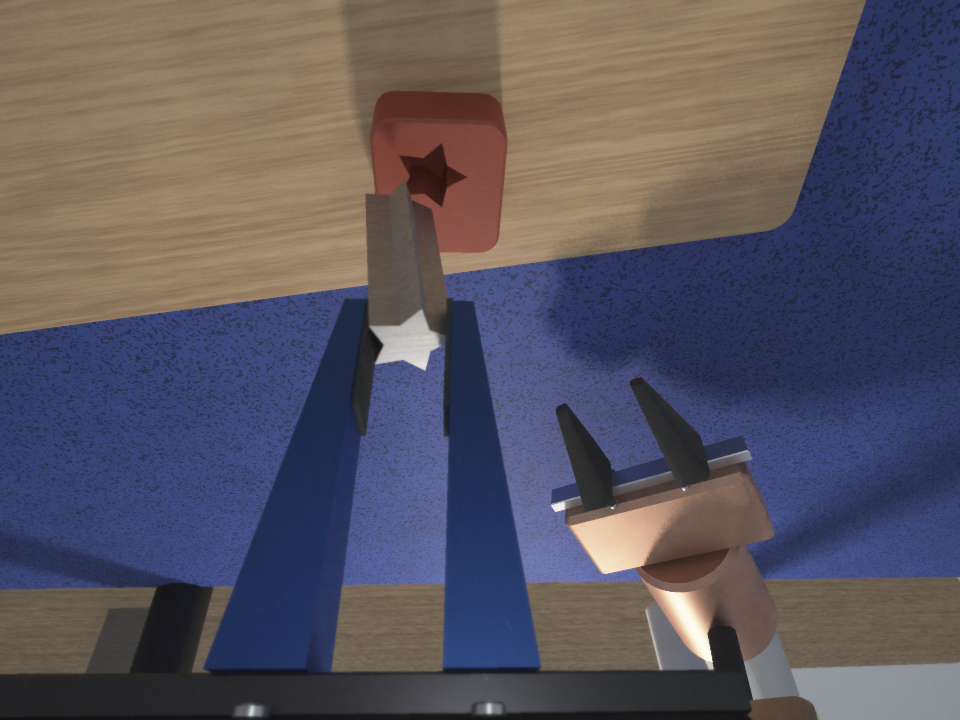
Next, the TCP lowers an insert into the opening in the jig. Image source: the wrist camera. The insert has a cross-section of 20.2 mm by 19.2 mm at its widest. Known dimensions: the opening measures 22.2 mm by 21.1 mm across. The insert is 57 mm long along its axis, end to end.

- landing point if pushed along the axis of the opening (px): (398,188)
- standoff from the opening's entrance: 0.013 m
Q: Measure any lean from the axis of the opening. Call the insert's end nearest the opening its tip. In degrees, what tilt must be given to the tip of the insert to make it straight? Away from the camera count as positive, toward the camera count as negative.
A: -2°
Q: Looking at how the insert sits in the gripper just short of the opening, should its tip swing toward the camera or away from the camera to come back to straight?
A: Its tip should swing 2° toward the camera.
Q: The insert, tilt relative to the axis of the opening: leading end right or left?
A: left
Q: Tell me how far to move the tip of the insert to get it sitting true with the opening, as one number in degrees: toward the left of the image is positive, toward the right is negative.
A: -6°
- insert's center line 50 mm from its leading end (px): (407,323)
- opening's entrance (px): (430,176)
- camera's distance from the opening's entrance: 18.3 cm
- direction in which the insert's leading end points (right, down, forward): [-0.15, -0.72, 0.67]
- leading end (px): (396,210)
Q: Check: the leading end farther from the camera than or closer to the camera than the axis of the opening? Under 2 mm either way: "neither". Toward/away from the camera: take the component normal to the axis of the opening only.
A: farther
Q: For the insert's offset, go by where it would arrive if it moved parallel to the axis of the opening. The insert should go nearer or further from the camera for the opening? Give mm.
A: Nearer, 5 mm.
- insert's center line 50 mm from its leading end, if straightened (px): (386,328)
